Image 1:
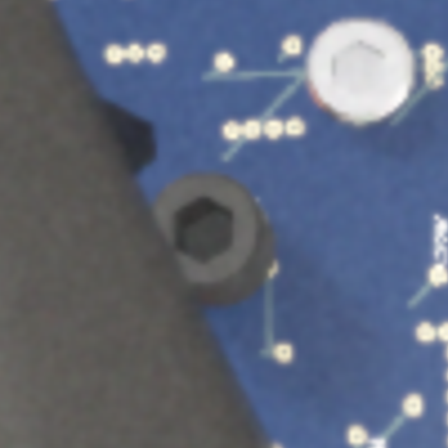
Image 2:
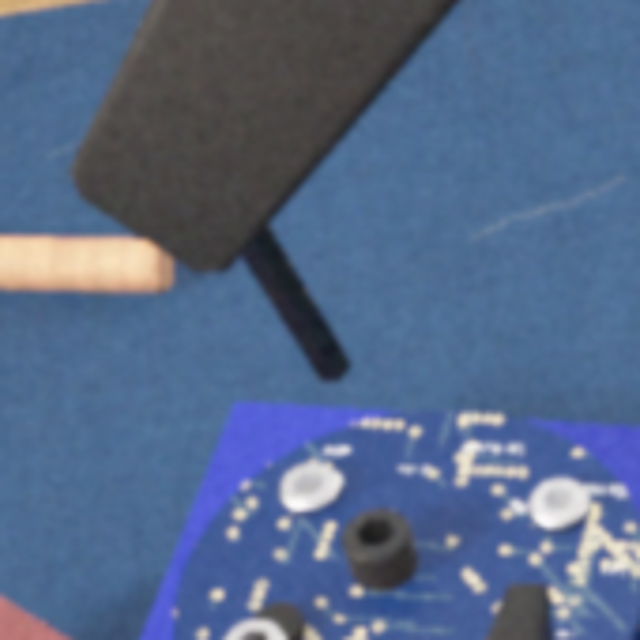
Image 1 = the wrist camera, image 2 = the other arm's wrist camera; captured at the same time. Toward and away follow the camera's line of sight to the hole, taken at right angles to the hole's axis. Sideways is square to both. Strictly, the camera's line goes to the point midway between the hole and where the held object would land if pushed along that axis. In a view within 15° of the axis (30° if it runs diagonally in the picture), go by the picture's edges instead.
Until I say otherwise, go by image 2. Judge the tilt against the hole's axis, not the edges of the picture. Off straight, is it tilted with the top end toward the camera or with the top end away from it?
Top toward
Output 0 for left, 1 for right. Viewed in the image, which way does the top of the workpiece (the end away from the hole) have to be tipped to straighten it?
1
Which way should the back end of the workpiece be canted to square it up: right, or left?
It should be canted right.
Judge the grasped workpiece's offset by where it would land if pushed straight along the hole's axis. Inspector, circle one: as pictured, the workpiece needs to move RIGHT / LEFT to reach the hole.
Left
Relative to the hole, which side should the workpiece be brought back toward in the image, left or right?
Left
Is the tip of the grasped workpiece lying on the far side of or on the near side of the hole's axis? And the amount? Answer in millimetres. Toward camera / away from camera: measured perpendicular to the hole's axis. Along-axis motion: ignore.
near side, 0.3 mm
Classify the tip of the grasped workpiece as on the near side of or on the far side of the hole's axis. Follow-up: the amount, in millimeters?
near side, 0.3 mm
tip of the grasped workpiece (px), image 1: (130, 147)
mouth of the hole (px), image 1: (203, 229)
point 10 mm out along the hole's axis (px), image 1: (175, 194)
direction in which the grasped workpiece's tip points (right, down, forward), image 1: [0.45, 0.33, 0.83]
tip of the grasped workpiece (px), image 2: (333, 367)
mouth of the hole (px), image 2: (375, 532)
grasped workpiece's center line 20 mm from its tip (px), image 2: (267, 260)
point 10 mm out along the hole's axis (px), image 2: (356, 470)
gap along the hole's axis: 25.3 mm
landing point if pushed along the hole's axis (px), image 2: (381, 532)
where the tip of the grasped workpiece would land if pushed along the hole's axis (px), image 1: (203, 241)
